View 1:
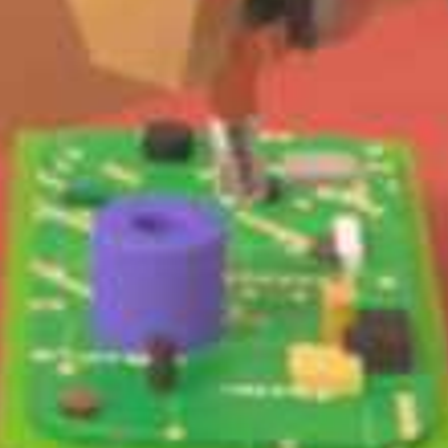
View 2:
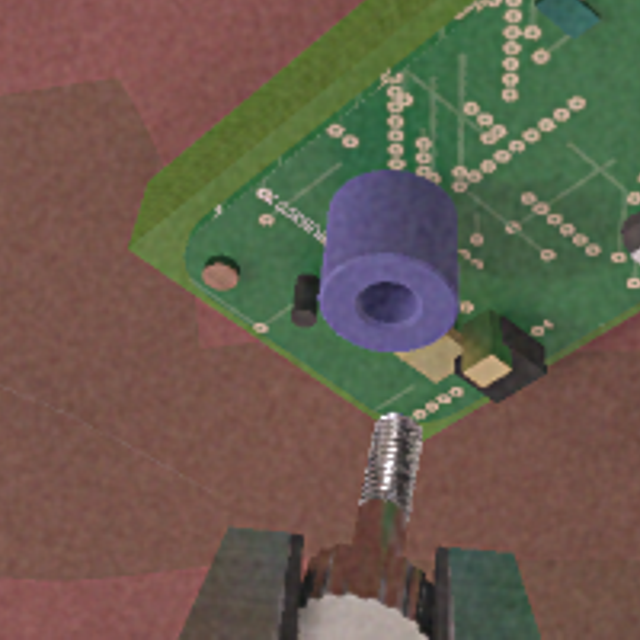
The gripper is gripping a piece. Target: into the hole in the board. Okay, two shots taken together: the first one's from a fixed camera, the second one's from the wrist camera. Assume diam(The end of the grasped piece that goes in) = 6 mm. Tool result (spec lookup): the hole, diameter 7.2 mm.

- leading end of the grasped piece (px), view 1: (241, 193)
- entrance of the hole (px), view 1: (160, 221)
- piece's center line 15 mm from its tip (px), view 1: (232, 85)
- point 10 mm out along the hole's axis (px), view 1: (162, 149)
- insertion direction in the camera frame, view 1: [0.01, 0.95, 0.31]
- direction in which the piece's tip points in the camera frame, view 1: [0.12, 0.92, 0.37]
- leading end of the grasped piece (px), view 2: (399, 428)
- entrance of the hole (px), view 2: (388, 306)
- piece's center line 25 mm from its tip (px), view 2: (361, 636)
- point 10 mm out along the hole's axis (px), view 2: (385, 375)
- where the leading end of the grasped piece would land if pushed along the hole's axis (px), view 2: (401, 375)
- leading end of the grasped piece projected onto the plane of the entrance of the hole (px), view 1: (239, 249)
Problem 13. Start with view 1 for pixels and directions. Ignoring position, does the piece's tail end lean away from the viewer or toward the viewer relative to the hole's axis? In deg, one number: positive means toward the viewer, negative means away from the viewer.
4.6
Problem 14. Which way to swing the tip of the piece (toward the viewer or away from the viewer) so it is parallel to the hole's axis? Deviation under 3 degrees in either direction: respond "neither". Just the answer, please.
toward
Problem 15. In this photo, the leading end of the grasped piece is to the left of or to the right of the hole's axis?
right
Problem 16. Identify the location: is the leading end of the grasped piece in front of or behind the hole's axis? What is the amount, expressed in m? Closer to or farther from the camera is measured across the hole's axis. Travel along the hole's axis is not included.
in front, 0.0075 m
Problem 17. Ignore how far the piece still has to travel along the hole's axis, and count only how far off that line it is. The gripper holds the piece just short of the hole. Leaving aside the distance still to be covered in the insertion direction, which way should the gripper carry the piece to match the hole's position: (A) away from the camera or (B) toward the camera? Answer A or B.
A
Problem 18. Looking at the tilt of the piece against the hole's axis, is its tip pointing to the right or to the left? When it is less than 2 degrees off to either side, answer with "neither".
right
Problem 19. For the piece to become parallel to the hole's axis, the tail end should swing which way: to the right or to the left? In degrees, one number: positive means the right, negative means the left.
5.8
